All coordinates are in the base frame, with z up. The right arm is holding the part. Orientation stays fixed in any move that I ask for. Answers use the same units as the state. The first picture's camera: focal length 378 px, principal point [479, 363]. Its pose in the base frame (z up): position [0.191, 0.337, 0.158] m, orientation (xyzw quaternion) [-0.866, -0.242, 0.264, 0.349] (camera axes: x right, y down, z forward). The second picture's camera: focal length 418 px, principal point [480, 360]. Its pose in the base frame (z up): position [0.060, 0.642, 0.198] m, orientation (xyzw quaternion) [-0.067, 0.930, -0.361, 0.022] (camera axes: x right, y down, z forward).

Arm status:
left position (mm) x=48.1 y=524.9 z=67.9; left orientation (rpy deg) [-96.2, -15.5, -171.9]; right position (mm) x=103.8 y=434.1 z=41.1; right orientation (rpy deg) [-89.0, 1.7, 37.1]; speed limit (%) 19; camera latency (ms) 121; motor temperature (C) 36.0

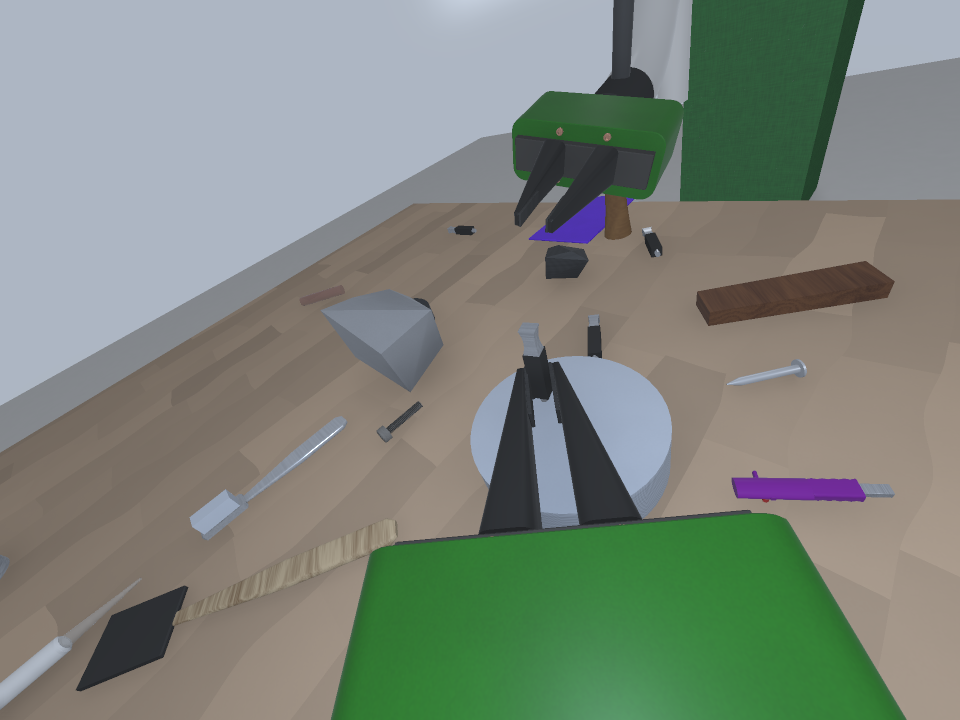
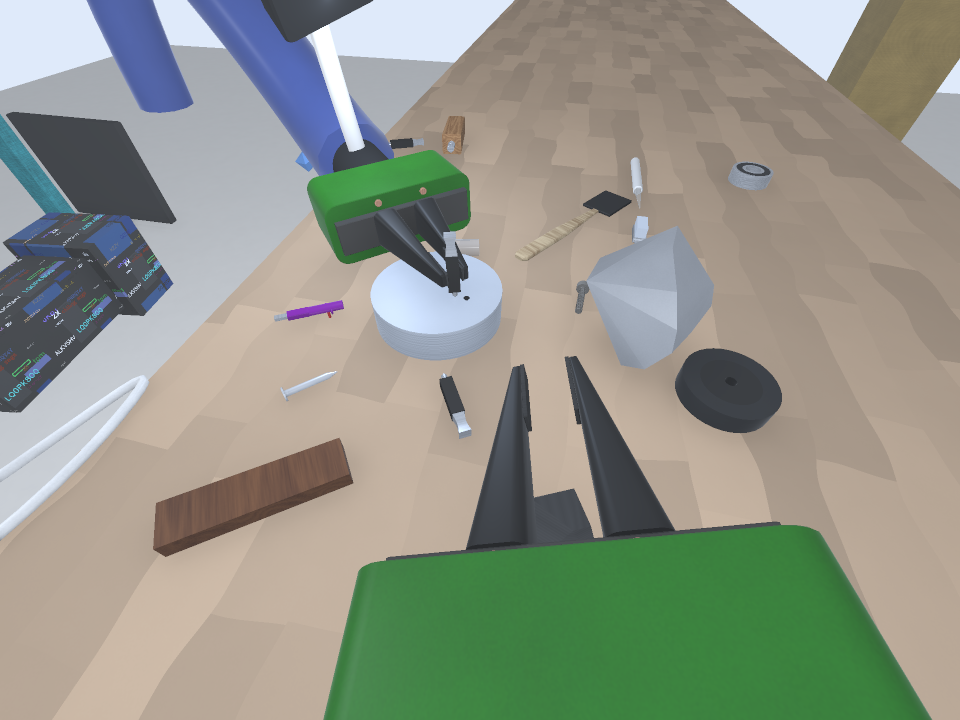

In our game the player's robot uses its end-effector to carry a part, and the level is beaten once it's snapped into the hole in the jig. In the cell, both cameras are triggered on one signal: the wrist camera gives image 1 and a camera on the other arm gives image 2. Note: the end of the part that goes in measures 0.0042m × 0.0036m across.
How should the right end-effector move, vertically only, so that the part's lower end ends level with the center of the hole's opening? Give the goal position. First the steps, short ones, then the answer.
Now at x=103.8 y=434.1 z=41.1
Move by x=0.0 y=0.0 z=-1.6
x: 103.8 + 0.0 = 103.8
y: 434.1 + 0.0 = 434.1
z: 41.1 - 1.6 = 39.5
Answer: x=103.8 y=434.1 z=39.5
